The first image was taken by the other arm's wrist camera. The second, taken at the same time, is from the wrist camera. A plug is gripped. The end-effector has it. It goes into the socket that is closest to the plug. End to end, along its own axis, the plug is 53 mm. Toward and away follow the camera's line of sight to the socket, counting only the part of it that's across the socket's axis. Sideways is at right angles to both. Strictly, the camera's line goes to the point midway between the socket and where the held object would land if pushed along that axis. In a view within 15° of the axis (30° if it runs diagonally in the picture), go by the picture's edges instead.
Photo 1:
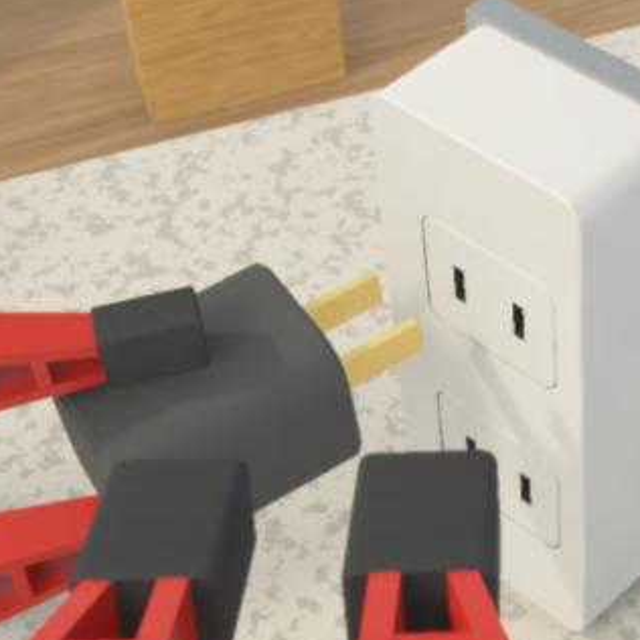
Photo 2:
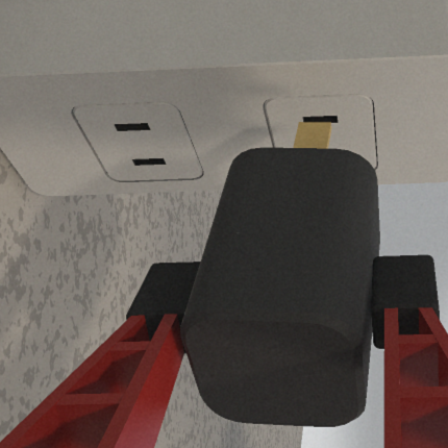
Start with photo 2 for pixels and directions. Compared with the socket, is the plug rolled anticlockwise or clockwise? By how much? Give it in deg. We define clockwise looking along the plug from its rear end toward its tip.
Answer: 0°
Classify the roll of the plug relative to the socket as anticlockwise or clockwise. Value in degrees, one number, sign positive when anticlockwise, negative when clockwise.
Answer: 0
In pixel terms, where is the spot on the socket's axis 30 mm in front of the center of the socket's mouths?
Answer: [319, 260]
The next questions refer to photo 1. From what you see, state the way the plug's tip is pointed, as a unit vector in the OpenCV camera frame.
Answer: [0.84, -0.45, 0.30]
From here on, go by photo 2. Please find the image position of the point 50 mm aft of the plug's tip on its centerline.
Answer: [278, 359]
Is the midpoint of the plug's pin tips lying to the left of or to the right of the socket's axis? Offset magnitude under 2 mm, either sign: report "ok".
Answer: ok
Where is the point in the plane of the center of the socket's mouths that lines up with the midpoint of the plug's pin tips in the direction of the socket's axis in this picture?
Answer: [319, 109]
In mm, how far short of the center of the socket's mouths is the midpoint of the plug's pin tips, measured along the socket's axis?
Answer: 10.1 mm
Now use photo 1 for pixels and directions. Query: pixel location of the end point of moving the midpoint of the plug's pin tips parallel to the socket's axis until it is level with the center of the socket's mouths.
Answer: [444, 274]
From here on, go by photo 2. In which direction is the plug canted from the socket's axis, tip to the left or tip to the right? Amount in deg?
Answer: Right, 6°
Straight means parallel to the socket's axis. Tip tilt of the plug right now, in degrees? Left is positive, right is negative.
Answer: -6°
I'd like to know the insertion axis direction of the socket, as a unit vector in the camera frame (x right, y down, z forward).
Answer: [0.00, -0.83, 0.55]
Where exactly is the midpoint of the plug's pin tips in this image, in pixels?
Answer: [318, 149]
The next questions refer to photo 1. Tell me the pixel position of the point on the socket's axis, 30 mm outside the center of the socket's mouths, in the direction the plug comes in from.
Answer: [350, 409]
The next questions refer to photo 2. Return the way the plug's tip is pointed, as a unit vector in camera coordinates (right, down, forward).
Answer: [0.09, -0.68, 0.73]
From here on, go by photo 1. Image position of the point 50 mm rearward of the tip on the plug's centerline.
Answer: [114, 461]
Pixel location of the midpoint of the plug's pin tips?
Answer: [399, 308]
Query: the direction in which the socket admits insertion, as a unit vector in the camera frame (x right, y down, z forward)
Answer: [0.70, -0.52, 0.49]
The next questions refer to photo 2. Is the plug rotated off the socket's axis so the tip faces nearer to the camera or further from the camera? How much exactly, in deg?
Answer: Further, 13°
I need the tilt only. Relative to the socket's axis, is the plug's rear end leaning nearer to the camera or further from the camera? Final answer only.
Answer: Nearer
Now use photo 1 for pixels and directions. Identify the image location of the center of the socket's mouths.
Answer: [488, 303]
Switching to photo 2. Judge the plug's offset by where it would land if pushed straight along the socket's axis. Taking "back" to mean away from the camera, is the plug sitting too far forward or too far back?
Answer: too far forward
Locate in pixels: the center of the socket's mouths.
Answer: [323, 138]
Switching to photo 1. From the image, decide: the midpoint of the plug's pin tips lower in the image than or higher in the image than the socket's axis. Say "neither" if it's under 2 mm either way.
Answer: Higher
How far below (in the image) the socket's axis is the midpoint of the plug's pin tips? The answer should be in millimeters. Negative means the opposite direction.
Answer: -7.8
